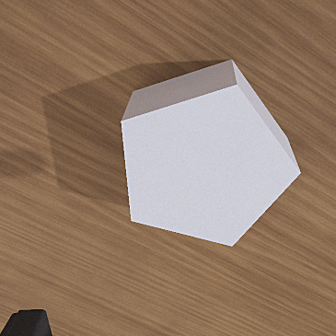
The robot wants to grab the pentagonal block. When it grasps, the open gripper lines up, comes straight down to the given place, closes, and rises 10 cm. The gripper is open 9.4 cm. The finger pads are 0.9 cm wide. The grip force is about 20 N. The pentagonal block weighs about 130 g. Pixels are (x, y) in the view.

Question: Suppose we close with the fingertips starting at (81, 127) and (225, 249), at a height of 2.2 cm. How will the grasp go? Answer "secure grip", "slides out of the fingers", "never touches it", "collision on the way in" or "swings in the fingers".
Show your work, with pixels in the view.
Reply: Way in: clear.
The fingers overlap it by 1.5 cm from their tips.
They meet a corner or a slope.
That's too steep for friction to hold.
Answer: slides out of the fingers
